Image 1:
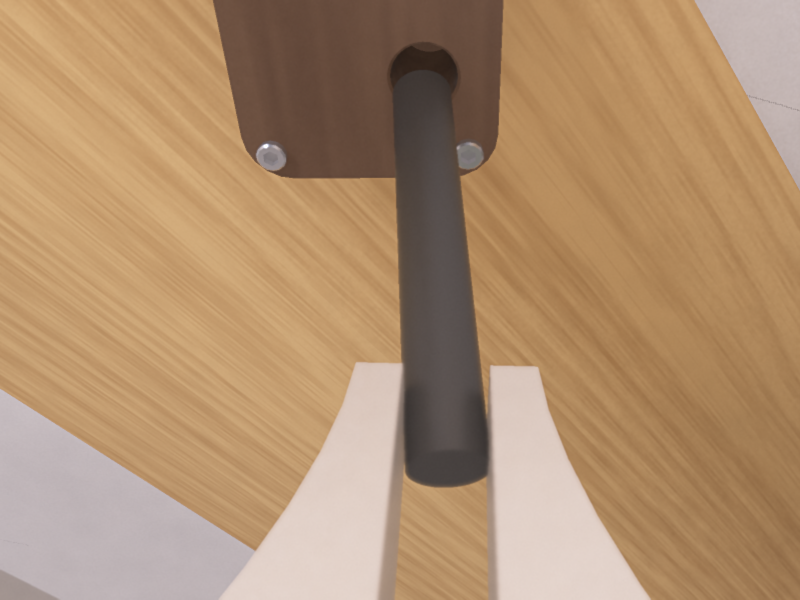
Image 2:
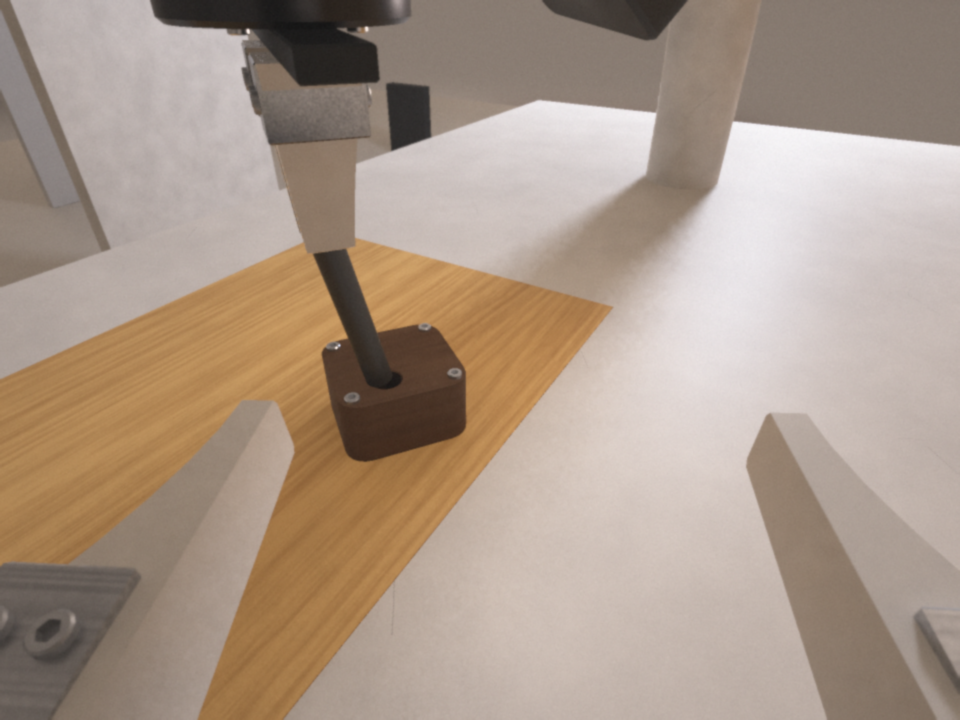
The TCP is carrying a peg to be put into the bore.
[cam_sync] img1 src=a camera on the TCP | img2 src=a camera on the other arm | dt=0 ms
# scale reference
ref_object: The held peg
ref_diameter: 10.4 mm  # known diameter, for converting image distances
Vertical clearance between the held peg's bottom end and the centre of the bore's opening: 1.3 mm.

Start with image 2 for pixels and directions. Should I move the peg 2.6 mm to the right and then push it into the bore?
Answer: No. Tilt the peg's tail end 10° to the right and 7° further from the camera, pivoting on its tip. Then make that move, and push it straight in.
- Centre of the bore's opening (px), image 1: (423, 77)
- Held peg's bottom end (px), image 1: (421, 94)
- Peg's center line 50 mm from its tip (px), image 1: (438, 322)
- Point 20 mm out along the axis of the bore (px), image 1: (417, 133)
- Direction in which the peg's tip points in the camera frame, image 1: [-0.03, -0.79, 0.61]
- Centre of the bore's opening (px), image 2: (386, 379)
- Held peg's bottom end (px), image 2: (379, 377)
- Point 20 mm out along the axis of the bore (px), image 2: (381, 335)
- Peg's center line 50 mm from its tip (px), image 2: (337, 271)
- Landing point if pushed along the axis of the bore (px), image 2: (379, 380)
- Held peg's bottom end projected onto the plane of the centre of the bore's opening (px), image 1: (422, 91)
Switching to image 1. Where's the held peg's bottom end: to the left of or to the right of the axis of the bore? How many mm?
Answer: 0.0 mm
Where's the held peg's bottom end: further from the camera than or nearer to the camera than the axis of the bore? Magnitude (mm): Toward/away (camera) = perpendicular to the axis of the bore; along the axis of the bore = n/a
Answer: Further, 2.6 mm
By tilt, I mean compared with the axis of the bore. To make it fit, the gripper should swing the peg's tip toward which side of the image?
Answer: Right
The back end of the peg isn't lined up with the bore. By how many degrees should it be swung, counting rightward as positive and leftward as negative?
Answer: -6°
